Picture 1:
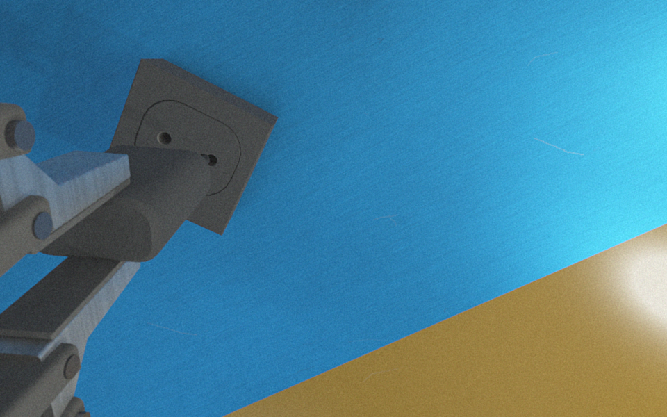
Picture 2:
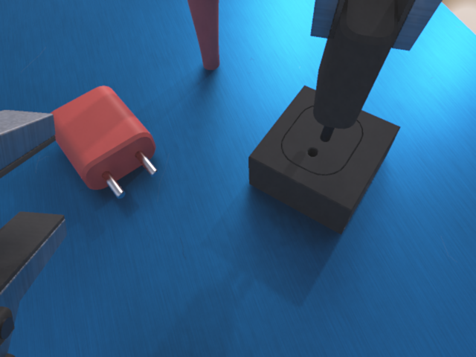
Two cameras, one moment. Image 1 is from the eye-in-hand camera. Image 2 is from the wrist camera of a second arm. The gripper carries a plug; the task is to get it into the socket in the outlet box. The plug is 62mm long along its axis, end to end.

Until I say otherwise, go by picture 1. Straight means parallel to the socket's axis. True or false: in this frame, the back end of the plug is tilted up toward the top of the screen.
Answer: False
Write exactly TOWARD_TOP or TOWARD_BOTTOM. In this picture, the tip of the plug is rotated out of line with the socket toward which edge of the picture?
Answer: TOWARD_TOP
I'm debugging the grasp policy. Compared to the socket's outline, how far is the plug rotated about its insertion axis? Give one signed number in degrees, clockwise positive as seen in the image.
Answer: -23°
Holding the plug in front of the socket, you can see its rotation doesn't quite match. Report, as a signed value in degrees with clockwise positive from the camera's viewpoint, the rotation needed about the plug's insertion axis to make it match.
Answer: +23 degrees
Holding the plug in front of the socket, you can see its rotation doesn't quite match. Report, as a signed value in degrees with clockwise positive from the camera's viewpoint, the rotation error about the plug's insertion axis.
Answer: -23 degrees
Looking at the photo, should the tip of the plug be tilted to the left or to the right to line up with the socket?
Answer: To the left.
